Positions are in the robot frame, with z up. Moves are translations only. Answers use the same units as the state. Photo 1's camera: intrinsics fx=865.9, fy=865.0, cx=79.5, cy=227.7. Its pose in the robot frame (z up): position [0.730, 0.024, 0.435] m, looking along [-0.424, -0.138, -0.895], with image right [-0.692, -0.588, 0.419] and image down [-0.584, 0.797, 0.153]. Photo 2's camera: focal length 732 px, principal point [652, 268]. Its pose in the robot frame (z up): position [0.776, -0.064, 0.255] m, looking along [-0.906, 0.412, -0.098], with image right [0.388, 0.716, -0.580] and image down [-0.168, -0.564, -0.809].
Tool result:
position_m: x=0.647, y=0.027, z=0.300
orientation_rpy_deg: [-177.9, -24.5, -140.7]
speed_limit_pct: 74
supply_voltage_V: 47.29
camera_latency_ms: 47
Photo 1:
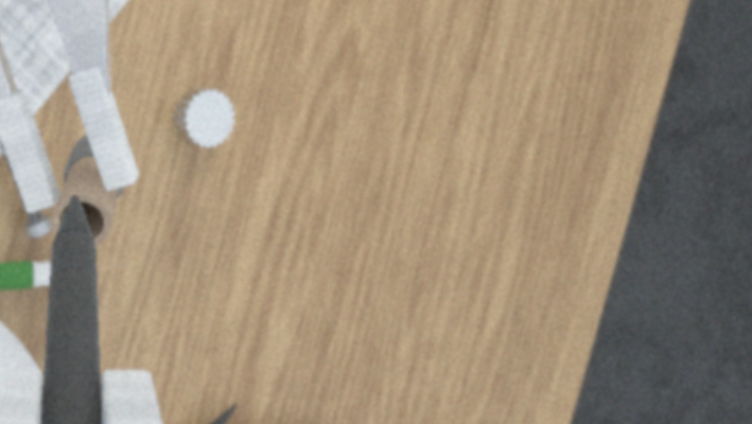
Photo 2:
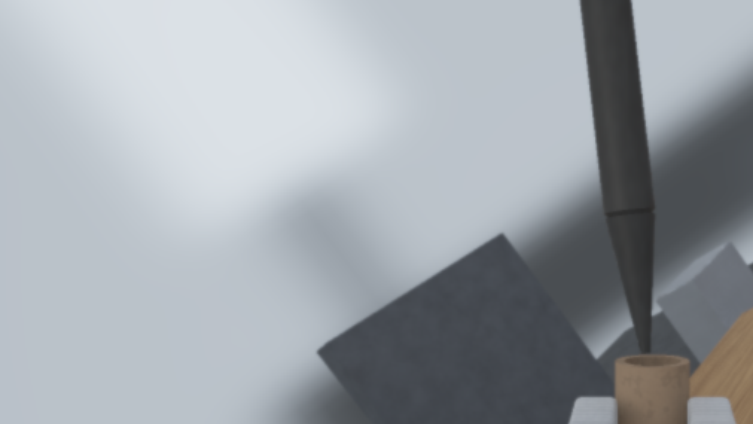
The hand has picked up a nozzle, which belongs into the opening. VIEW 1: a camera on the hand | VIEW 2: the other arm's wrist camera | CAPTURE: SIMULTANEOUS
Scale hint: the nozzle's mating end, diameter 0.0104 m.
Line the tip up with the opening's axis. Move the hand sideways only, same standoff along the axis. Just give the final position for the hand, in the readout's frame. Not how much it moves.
x=0.640, y=0.032, z=0.299

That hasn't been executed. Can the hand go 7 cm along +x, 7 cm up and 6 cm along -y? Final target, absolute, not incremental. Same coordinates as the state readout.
x=0.717, y=-0.033, z=0.370
